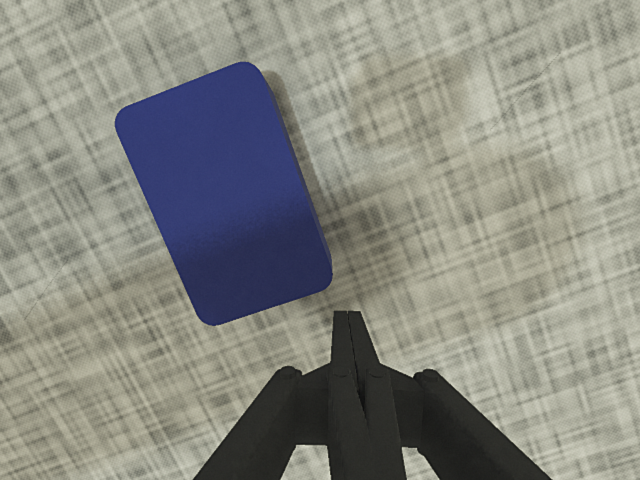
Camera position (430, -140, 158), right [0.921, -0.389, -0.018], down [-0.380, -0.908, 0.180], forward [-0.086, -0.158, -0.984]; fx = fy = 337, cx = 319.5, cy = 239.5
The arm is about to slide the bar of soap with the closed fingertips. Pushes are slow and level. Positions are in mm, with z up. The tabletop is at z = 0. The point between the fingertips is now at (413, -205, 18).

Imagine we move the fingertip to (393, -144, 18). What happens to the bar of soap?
It slides along with almost no turn.
